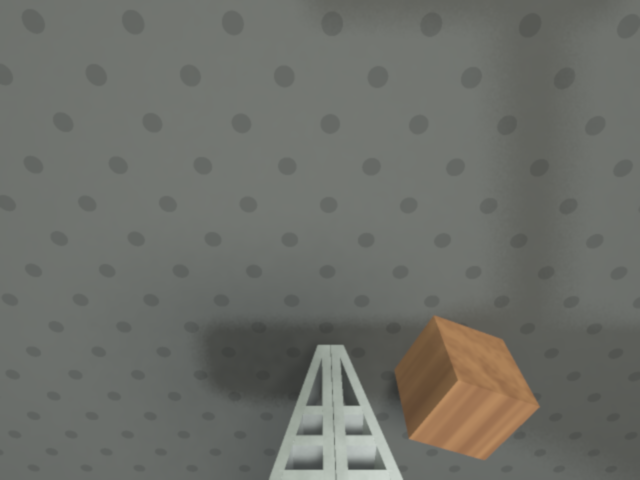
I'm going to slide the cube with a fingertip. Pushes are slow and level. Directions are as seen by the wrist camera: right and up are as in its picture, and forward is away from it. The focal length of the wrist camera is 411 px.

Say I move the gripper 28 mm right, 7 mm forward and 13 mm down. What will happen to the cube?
It slides, and turns counterclockwise by about 30° (seen from above).

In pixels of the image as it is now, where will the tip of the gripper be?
(409, 388)

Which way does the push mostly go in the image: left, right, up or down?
right
